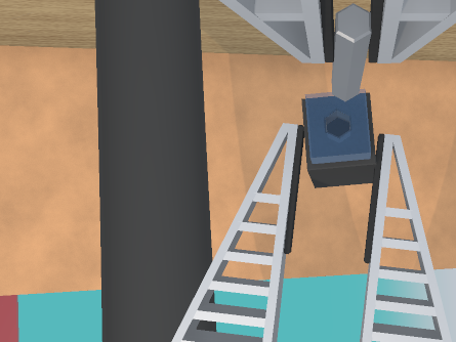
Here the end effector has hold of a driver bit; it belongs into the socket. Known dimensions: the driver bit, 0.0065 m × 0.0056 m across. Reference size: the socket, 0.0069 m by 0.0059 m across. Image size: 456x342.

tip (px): [345, 87]
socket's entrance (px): [337, 123]
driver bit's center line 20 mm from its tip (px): [349, 54]
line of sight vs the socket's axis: 13.6°
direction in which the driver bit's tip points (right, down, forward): [0.00, 0.09, 1.00]

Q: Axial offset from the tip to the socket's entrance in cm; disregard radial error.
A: Hard to tell from nearly end-on: roughly 1.1 to 2.8 cm. A look from the side would settle it.
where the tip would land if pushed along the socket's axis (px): [346, 116]
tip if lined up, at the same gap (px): [335, 94]

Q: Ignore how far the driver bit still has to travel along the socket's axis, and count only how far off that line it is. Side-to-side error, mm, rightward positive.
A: 2 mm

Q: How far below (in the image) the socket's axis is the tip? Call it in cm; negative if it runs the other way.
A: -0.2

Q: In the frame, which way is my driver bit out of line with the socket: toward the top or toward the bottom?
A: top

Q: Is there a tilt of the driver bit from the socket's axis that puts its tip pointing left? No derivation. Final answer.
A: yes

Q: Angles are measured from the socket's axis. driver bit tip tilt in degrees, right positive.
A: -2.9
